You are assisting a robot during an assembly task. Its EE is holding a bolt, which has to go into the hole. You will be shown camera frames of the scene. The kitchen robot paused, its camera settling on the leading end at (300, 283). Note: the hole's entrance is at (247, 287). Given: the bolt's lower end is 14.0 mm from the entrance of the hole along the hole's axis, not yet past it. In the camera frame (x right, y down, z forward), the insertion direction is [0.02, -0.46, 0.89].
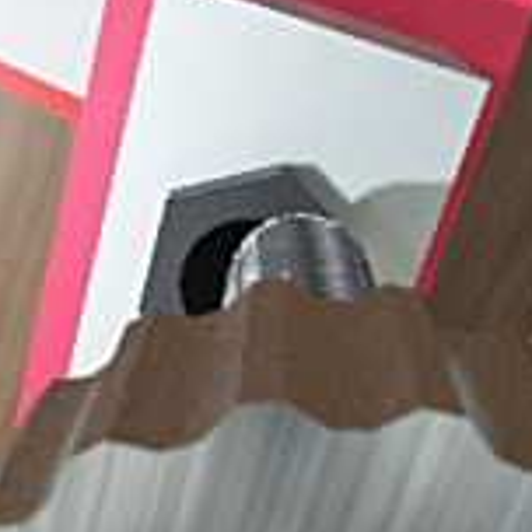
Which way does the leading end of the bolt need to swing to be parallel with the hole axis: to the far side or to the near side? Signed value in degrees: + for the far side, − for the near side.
0
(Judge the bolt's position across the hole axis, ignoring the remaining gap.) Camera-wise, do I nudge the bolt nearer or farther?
farther
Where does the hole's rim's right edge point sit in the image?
(315, 291)
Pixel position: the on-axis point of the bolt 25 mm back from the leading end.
(301, 345)
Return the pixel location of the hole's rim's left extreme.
(179, 283)
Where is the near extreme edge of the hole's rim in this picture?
(250, 218)
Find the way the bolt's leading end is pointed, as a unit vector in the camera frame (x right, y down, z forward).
[0.02, -0.46, 0.89]
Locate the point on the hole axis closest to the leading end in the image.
(243, 316)
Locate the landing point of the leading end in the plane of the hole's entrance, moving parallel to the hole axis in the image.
(299, 256)
